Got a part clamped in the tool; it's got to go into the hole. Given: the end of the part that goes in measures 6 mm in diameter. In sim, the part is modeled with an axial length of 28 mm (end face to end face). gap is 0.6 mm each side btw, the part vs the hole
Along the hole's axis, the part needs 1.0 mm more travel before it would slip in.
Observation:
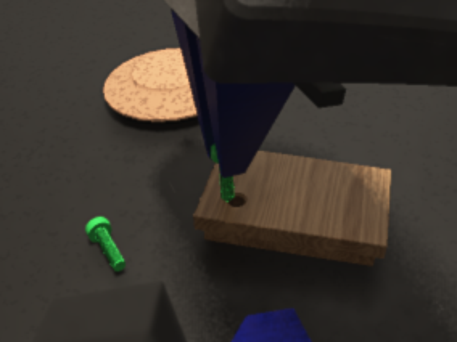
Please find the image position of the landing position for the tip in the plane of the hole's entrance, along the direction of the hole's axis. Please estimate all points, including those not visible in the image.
(227, 198)

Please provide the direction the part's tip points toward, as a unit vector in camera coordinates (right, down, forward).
[-0.02, 0.68, 0.73]

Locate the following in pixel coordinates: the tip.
(227, 196)

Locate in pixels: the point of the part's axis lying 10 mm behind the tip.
(226, 179)

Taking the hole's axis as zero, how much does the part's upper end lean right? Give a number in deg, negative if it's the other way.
0

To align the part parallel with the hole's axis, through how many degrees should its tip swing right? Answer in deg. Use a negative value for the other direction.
0

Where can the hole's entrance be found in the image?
(236, 199)

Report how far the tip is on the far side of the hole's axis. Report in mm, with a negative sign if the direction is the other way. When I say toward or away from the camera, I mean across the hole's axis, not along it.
1

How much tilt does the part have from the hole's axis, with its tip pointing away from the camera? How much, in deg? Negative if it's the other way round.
0

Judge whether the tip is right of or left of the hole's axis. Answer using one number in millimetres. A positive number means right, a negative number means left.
-4

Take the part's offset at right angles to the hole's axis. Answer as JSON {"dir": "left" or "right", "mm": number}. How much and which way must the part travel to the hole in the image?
{"dir": "right", "mm": 4}
